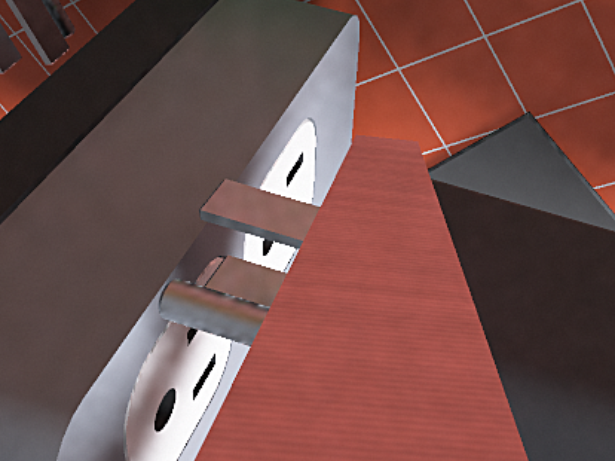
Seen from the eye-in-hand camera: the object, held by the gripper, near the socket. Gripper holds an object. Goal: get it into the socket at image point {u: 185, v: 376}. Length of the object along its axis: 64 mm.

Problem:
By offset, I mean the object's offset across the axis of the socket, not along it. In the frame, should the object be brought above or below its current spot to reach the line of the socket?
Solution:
Below
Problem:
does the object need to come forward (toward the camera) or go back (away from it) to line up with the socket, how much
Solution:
back, 20.4 mm
